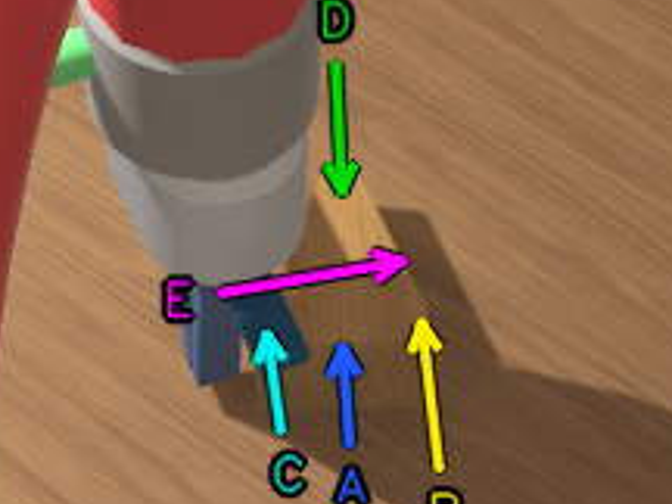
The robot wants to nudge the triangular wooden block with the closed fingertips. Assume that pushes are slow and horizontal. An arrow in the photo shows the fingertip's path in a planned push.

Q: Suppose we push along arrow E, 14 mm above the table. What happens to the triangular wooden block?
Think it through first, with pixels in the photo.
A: The push goes from [222, 292] to [401, 261].
In the photo, it goes mostly right.
The center of mass is at [343, 304]. Projected to the push's height, it's at [342, 314].
The push's line passes above the center of mass.
Pushing right, above the center of mass, turns it clockwise.
Answer: It slides, and turns clockwise by about 45° (seen from above).
